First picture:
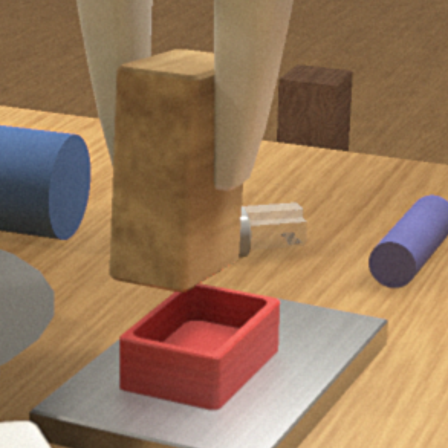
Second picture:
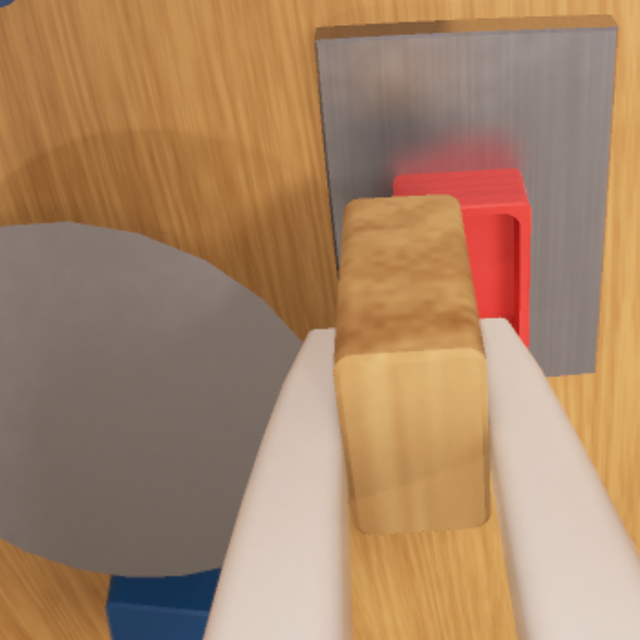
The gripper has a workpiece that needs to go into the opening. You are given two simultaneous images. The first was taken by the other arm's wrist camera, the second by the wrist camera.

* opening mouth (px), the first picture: [201, 317]
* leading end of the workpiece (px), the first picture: [175, 270]
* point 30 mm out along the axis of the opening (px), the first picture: [204, 178]
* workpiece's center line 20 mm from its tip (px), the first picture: [179, 177]
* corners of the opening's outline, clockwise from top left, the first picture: [127, 335], [190, 284], [271, 299], [213, 353]
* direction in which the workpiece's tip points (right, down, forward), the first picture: [-0.05, 0.95, 0.30]
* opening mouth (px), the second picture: [465, 290]
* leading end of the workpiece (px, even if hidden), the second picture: [405, 276]
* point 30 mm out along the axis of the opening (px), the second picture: [483, 410]
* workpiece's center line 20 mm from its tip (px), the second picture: [409, 345]
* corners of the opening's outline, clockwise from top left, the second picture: [405, 219], [520, 212], [519, 352], [414, 360]
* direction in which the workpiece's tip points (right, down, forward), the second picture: [-0.17, -0.46, 0.87]
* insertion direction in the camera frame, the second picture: [-0.17, -0.55, 0.82]
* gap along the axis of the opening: 5.8 mm
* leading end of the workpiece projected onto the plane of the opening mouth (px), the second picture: [404, 256]
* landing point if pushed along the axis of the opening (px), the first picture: [174, 295]
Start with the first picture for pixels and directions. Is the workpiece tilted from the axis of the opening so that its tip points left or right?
left
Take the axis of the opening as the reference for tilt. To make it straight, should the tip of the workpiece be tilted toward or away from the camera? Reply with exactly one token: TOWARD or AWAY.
AWAY
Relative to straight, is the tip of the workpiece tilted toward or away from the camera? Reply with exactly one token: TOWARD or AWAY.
TOWARD
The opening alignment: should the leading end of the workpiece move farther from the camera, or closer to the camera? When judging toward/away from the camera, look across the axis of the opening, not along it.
closer
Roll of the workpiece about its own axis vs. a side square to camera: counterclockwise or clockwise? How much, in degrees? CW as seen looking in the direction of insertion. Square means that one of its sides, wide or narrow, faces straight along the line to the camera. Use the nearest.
25° clockwise
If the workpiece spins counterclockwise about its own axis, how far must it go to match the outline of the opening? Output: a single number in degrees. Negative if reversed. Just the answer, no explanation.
0
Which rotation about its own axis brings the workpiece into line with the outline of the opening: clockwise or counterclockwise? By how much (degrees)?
0°
